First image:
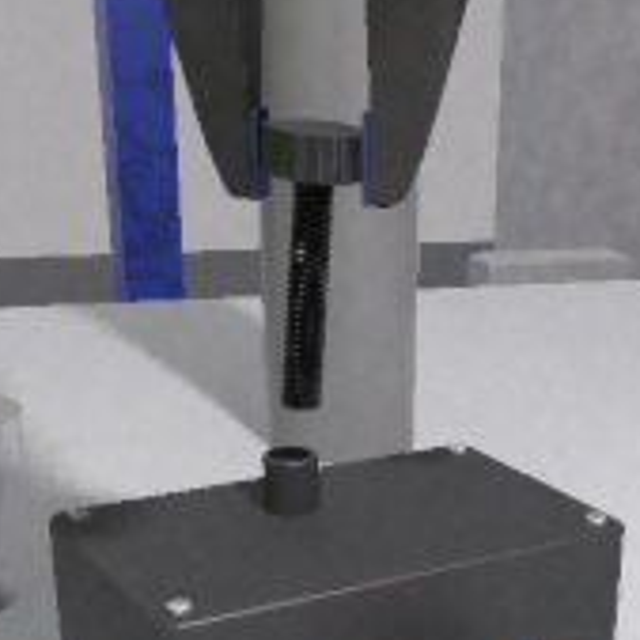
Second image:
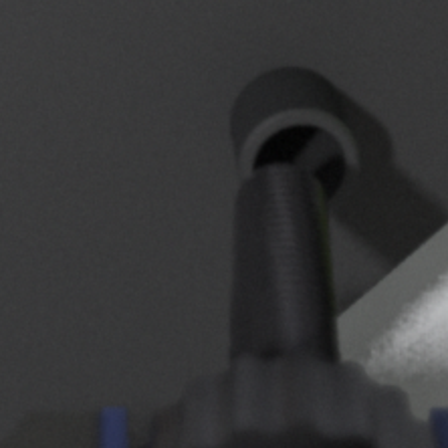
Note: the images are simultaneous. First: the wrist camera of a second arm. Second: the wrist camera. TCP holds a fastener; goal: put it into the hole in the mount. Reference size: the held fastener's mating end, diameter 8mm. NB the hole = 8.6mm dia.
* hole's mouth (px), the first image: x=290, y=454
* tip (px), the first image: x=300, y=405
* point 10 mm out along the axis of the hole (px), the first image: x=289, y=404
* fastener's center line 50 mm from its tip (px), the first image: x=316, y=133
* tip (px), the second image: x=280, y=204
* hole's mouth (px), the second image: x=299, y=168
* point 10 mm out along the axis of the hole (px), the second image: x=311, y=216
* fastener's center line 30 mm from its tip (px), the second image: x=284, y=382
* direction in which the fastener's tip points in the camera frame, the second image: [0.09, -0.55, 0.83]
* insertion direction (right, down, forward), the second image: [0.00, -0.57, 0.82]
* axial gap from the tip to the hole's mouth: 10.4 mm
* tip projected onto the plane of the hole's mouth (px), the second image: x=269, y=155
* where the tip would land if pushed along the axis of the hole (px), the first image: x=301, y=457

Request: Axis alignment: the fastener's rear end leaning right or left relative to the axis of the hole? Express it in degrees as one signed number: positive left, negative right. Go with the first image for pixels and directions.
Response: -4

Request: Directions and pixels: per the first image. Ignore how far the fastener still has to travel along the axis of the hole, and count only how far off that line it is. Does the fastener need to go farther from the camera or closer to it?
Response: Farther from the camera, by 2.1 mm.

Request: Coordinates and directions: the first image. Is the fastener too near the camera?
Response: Yes

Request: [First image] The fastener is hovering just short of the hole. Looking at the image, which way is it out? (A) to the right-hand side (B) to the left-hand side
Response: A

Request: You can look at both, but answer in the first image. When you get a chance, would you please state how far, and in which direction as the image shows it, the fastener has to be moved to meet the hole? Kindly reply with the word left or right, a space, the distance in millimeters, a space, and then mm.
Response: left 2.2 mm

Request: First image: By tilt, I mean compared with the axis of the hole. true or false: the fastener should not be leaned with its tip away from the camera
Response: true

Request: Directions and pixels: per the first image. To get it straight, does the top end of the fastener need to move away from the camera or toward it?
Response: Away

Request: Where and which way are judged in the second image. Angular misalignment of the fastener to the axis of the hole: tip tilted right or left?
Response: right

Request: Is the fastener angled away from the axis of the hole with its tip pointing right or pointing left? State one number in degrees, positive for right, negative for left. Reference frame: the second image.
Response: 4
